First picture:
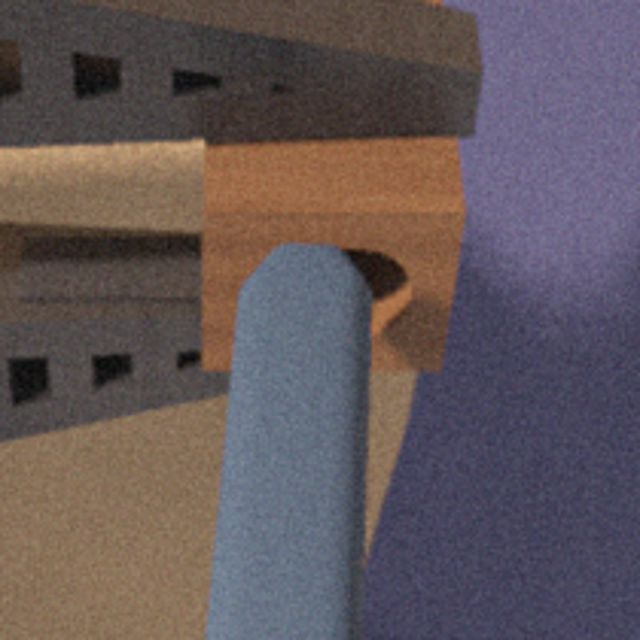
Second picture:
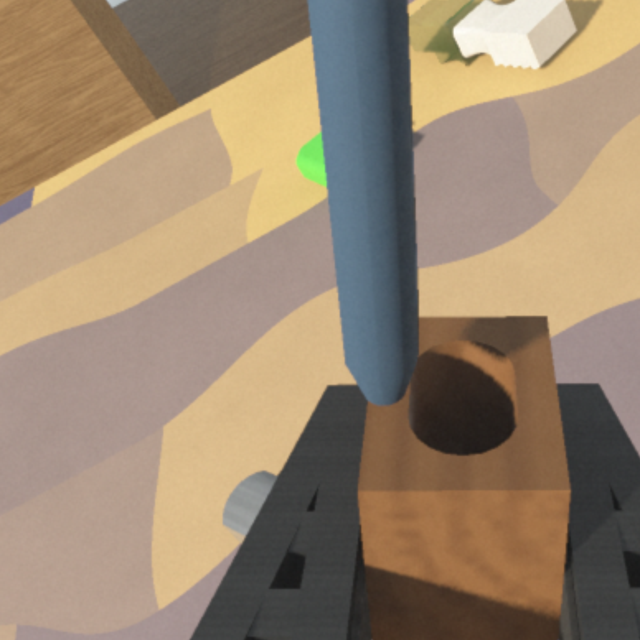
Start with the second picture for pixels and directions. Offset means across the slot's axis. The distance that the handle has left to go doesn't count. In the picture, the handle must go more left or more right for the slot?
More right

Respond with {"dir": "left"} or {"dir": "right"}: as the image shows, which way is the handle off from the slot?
{"dir": "left"}

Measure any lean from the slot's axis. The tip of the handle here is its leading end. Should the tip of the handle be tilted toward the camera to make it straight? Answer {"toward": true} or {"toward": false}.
{"toward": true}

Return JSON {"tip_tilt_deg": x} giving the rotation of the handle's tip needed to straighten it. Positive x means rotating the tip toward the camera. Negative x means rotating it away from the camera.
{"tip_tilt_deg": 3}

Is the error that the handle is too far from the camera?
No

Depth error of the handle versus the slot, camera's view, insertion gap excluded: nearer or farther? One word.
nearer
